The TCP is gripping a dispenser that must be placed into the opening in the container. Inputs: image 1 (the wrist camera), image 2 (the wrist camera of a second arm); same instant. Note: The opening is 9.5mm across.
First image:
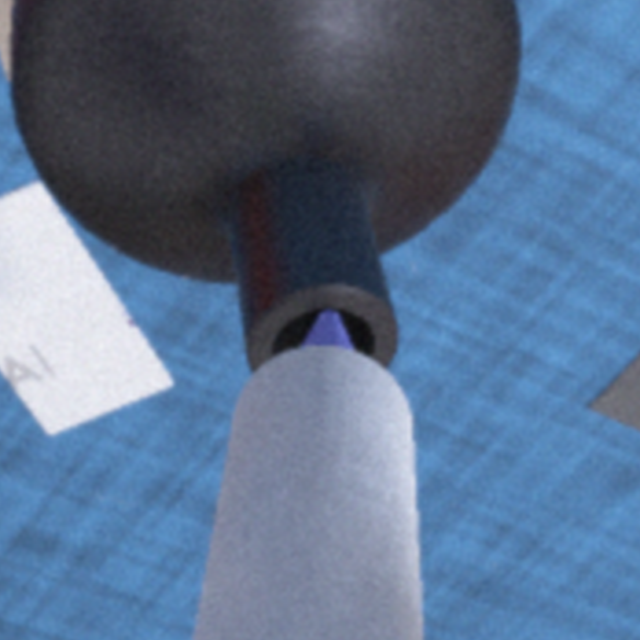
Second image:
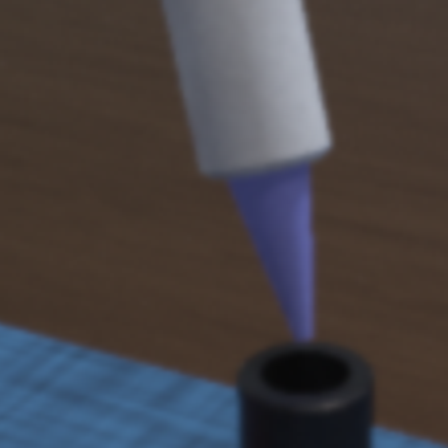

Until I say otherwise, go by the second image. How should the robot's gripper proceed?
Swing the dispenser's back end 11 degrees right and 18 degrees closer to the camera, pivoting on its tip. Shift the dispenser 4.6 mm closer to the camera. Then guide it straight in.
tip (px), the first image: (329, 320)
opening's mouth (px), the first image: (323, 347)
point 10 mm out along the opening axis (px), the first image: (340, 431)
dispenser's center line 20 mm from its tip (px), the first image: (322, 432)
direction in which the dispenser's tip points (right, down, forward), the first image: [0.05, -0.19, 0.98]
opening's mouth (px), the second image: (305, 372)
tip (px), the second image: (303, 338)
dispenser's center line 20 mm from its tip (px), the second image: (264, 152)
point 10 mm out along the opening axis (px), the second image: (304, 286)
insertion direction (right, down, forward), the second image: [-0.01, 0.89, 0.46]
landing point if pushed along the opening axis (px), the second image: (304, 350)
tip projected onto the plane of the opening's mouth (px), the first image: (327, 309)

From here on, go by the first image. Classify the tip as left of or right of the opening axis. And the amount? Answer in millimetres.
1.0 mm right

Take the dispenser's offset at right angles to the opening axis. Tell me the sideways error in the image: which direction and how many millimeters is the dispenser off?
Right, 1.0 mm
